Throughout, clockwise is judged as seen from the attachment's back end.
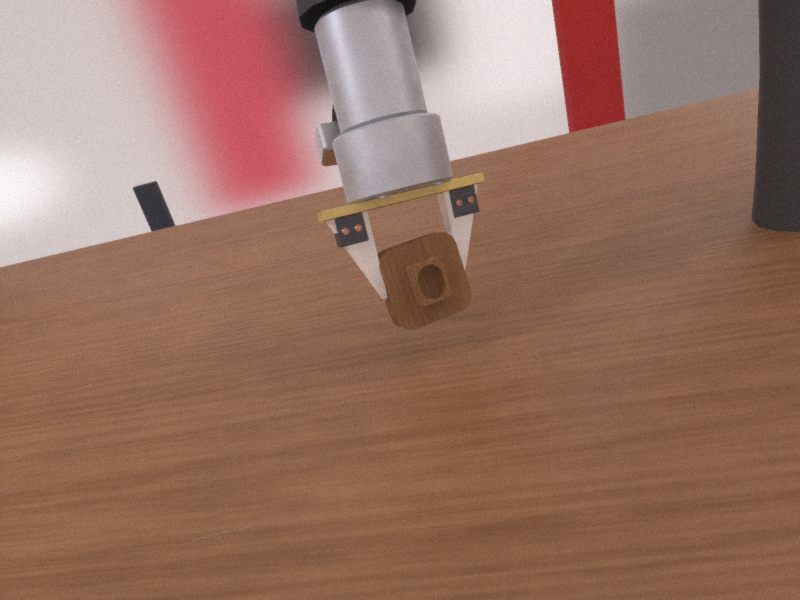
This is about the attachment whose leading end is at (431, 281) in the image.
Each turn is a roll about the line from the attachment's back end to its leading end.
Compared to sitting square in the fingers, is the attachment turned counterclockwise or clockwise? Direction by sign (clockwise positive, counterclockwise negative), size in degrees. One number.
5
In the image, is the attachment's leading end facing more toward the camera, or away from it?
Toward
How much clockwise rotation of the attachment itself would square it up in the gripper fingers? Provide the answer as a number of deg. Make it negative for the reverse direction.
-5
